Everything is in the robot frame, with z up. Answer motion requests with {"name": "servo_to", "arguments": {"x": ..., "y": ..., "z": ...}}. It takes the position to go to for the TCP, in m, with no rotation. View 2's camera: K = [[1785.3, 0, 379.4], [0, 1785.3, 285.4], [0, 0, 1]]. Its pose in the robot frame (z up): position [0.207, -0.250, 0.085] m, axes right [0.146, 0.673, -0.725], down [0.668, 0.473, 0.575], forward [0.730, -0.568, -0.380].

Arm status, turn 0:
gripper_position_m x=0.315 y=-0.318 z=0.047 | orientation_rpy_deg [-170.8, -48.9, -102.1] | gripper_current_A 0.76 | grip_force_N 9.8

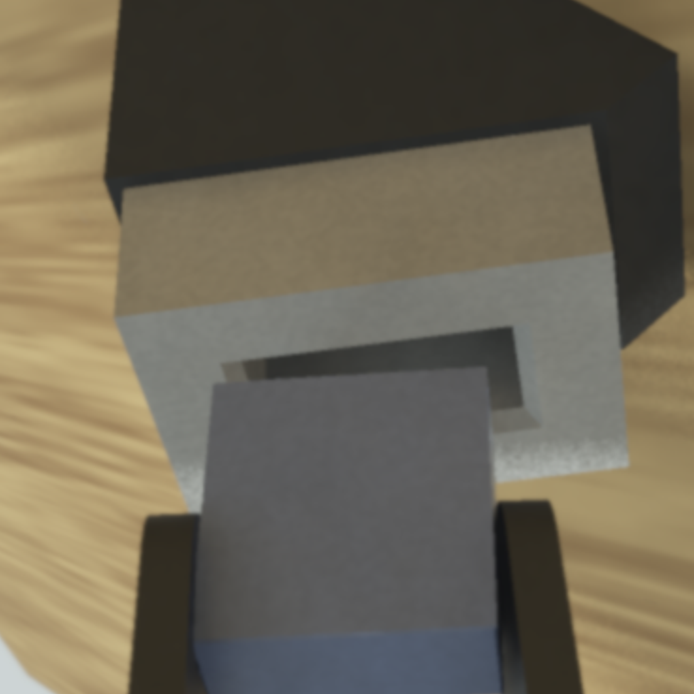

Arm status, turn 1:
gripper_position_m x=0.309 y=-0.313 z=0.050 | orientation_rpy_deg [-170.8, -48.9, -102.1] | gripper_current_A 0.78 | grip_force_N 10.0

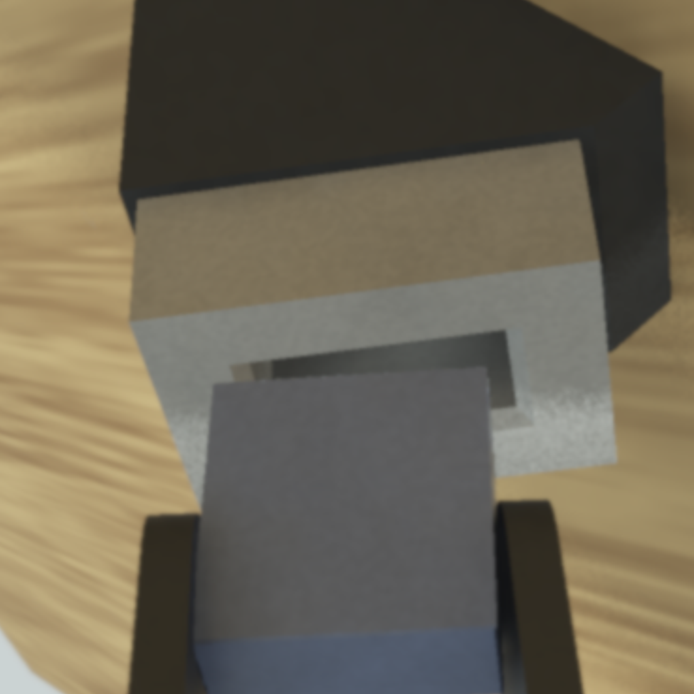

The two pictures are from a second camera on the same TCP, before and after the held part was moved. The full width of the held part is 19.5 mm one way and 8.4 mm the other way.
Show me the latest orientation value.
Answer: [-170.8, -48.9, -102.1]
